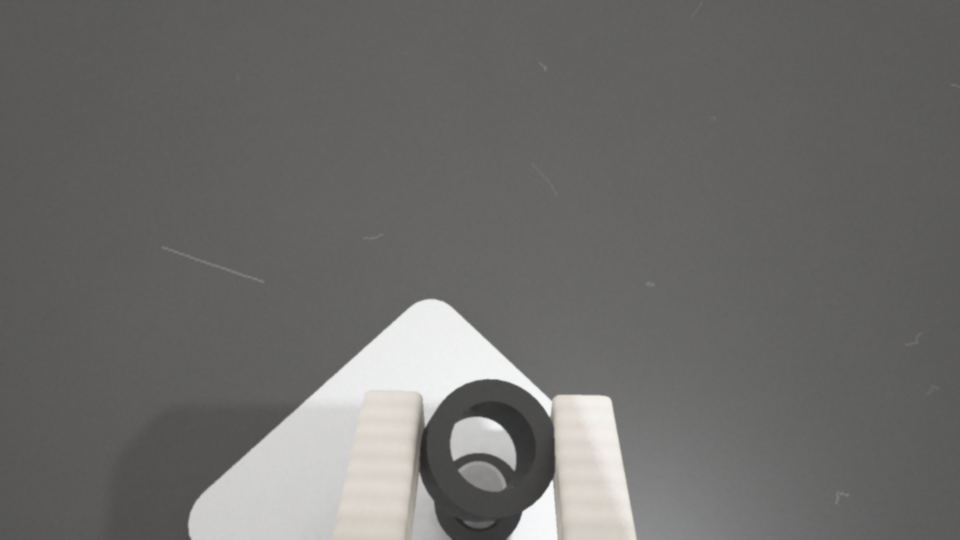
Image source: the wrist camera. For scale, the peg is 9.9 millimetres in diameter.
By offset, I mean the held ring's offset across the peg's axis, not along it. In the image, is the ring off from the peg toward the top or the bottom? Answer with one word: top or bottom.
top

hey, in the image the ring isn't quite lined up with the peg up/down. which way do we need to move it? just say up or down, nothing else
down

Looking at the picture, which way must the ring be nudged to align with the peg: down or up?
Down

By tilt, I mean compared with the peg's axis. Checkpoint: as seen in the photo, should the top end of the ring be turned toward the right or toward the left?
left

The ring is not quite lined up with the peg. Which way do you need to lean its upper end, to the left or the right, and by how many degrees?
To the left, 12°
